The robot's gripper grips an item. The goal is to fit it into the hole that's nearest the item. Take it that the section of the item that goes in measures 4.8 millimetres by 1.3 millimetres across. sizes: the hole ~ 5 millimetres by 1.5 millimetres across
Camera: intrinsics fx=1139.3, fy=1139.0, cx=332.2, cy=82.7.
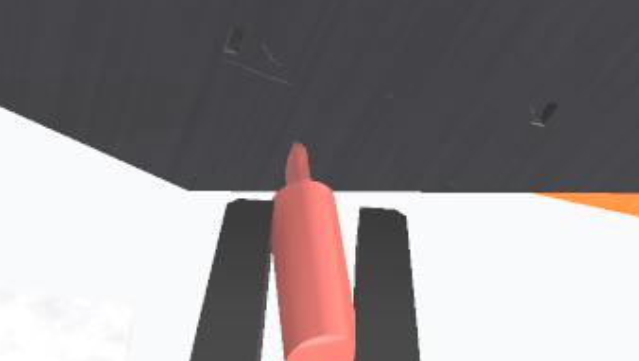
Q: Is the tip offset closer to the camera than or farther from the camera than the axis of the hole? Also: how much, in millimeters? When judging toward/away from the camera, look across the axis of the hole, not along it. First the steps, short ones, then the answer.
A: Tip at (293, 150), hole at (234, 40)
Gap along the axis ≈ 11.3 mm
Pushed straight in, it lands at (300, 78)
Its miss has a component of 30.2 px farther from the camera
Scale that way ≈ 4.7 px/mm
Offset = 30.2 / 4.7 = 6.4 mm
Final answer: farther, 6.4 mm
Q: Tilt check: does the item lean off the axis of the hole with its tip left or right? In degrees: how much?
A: left, 9°
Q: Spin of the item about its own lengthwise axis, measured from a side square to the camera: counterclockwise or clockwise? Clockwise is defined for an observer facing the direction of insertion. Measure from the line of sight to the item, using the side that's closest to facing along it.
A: clockwise
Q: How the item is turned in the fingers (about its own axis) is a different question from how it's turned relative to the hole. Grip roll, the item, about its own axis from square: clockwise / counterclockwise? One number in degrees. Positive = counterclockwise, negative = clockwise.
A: -15
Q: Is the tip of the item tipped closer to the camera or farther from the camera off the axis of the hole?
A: farther
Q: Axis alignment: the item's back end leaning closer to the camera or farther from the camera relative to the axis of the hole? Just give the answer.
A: closer
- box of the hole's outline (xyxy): [224, 27, 245, 53]
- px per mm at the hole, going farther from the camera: 4.9
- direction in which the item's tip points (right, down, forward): [-0.12, -0.64, 0.76]
